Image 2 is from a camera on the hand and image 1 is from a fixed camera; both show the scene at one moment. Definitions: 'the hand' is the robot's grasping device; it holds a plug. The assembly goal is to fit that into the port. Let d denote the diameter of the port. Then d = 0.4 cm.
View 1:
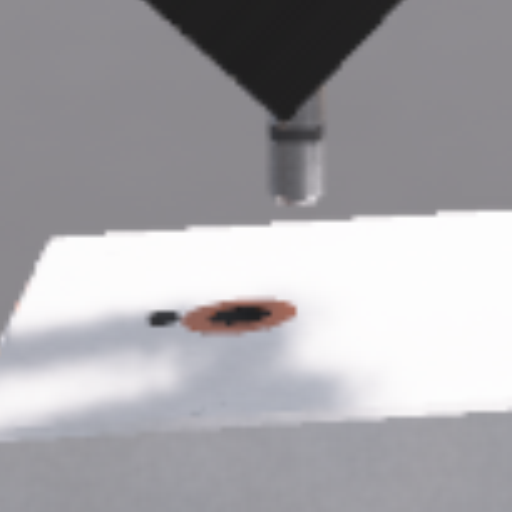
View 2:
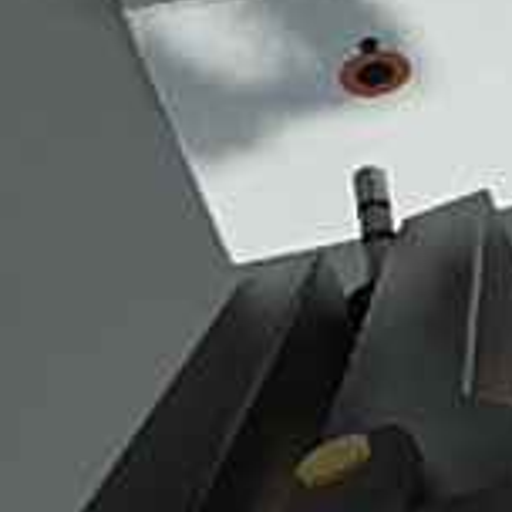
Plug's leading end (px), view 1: (296, 199)
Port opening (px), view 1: (239, 316)
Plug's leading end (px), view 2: (368, 170)
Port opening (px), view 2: (375, 73)
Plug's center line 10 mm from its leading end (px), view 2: (382, 258)
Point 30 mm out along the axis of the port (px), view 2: (428, 327)
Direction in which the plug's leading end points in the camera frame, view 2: [-0.19, -0.88, 0.43]
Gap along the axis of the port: 8 mm
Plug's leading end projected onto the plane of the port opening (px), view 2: (355, 107)
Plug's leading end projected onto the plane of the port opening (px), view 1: (309, 324)

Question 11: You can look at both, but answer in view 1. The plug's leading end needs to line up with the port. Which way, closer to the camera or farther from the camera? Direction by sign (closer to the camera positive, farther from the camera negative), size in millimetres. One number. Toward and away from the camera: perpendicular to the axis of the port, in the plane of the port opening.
-3

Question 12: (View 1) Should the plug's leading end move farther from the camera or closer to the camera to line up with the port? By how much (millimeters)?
3 mm farther

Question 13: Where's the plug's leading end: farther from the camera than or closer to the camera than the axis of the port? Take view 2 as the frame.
Farther
